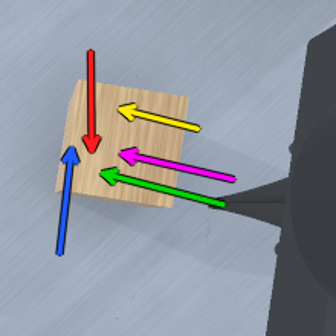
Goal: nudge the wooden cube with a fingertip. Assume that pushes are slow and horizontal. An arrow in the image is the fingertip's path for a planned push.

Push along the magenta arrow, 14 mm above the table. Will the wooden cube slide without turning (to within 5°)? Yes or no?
Yes

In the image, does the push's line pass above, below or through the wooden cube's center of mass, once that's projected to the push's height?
Through it

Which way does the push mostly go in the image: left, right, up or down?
left

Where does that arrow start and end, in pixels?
From [233, 179] to [122, 153]
